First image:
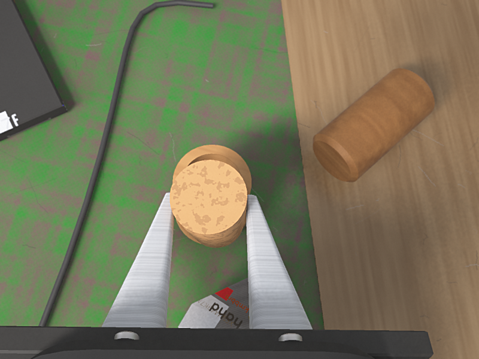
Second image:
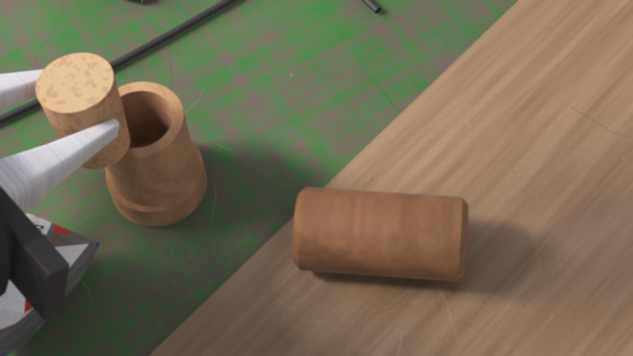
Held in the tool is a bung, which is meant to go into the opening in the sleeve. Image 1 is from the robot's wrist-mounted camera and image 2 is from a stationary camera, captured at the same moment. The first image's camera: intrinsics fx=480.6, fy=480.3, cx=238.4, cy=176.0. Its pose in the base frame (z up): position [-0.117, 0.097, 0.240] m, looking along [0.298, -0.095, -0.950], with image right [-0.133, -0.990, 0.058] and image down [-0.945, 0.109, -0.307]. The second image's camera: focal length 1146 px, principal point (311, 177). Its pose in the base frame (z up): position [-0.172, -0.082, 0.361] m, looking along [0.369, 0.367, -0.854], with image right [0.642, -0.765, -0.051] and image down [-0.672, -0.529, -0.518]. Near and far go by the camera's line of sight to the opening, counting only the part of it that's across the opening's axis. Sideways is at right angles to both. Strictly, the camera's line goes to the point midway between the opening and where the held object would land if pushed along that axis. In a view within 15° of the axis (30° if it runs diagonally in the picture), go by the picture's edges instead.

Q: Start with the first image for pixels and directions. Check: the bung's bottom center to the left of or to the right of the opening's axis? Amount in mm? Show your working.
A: Bottom at (216, 220), opening at (212, 181)
Gap along the axis ≈ 3.7 mm
Pushed straight in, it lands at (216, 223)
Its miss has a component of 4.8 px right
Scale that way ≈ 2.95 px/mm
Offset = 4.8 / 2.95 = 1.6 mm
=> 1.6 mm right
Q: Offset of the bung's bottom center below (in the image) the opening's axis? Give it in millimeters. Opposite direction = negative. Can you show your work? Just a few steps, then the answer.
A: Bottom at (216, 220), opening at (212, 181)
Gap along the axis ≈ 3.7 mm
Pushed straight in, it lands at (216, 223)
Its miss has a component of 41.6 px toward the bottom of the picture
Scale that way ≈ 2.85 px/mm
Offset = 41.6 / 2.85 = 14.6 mm
=> 14.6
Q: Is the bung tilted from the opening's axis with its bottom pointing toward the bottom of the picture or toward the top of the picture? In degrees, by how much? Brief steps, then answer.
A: Bottom at (216, 220)
20 mm back along its center line: (210, 203)
If it were straight, that would be at (217, 205)
The difference has a component of 1.8 px toward the top of the picture
At about 3.36 px/mm, that's 1.8 / 3.36 = 0.5 mm
Its top leans asin(0.5 / 20) = 1° that way, so its bottom points toward the bottom of the picture
=> 1 degree down
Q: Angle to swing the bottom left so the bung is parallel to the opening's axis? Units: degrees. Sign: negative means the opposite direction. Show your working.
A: Bottom at (216, 220)
20 mm back along its center line: (210, 203)
If it were straight, that would be at (217, 205)
The difference has a component of 6.7 px left
At about 3.47 px/mm, that's 6.7 / 3.47 = 1.9 mm
Its top leans asin(1.9 / 20) = 5° that way, so its bottom points right
=> 5
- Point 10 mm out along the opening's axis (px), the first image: (212, 172)
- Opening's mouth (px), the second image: (138, 118)
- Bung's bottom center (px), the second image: (99, 144)
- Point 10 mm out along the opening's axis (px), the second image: (131, 99)
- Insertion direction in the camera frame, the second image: [0.05, 0.52, 0.85]
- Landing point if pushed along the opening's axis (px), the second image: (102, 151)
